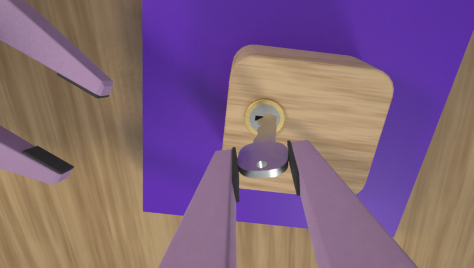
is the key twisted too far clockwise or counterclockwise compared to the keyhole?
counterclockwise

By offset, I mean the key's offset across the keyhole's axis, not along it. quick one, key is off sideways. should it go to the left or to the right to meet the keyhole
to the left

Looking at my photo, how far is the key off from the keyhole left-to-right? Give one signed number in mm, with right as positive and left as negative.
+1 mm

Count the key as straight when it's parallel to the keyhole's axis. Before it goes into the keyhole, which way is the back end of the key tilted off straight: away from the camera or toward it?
The back end is tilted 7° away from the camera.

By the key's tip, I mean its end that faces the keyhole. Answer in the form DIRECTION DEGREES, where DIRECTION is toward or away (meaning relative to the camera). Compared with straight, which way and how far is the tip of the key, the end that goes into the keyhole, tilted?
toward 7

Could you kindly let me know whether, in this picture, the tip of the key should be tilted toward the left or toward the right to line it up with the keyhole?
The tip should be tilted toward the left.

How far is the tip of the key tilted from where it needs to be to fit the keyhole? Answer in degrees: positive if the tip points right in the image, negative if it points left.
+8°

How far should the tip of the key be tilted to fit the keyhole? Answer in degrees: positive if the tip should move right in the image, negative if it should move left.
-8°

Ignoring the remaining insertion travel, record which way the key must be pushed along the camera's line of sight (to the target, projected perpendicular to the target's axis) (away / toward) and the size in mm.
Away, 3 mm
